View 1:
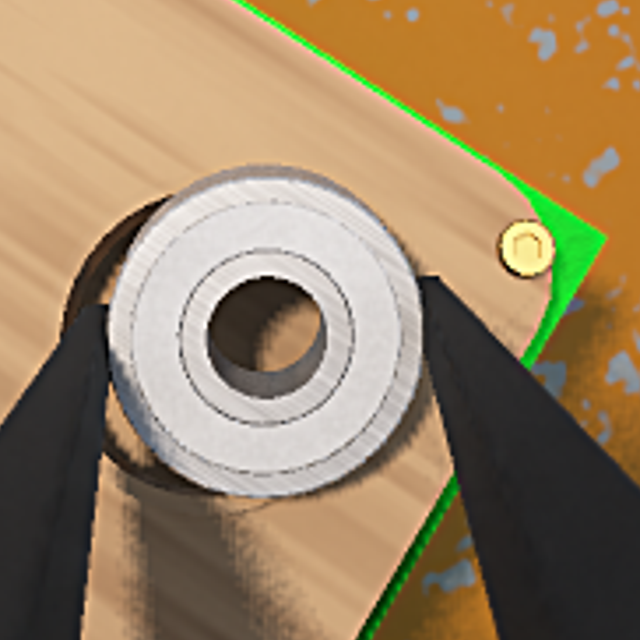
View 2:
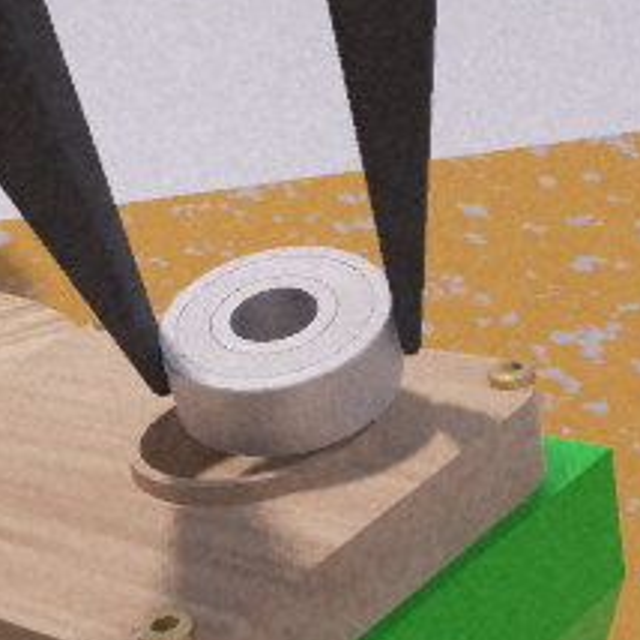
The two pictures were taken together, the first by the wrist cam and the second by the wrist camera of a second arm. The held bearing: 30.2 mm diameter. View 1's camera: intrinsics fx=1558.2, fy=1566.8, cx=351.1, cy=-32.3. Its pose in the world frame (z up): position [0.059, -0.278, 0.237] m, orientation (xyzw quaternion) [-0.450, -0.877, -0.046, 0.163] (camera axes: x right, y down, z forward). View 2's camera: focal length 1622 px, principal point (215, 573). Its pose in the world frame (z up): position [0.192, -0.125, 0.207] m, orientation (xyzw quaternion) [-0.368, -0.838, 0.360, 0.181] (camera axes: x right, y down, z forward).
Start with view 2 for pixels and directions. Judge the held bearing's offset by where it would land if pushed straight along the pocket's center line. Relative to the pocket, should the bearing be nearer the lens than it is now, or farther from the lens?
Nearer
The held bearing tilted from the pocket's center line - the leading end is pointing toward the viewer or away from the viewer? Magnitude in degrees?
away, 14°
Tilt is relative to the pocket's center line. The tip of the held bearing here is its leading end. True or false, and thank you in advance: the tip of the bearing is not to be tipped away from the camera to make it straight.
True
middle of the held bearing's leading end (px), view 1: (263, 314)
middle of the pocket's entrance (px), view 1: (210, 339)
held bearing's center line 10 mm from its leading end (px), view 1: (266, 336)
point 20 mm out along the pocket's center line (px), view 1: (202, 332)
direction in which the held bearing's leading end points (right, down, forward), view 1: [-0.08, 0.02, 1.00]
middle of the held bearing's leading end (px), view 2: (288, 380)
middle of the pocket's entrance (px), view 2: (252, 423)
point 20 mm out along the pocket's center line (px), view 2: (220, 279)
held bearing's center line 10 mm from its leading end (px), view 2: (274, 317)
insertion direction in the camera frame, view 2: [0.21, 0.85, 0.48]
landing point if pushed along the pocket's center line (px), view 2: (295, 410)
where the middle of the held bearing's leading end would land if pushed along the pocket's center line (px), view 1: (264, 316)
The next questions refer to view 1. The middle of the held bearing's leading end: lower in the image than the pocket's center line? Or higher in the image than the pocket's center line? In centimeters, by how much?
higher, 0.23 cm
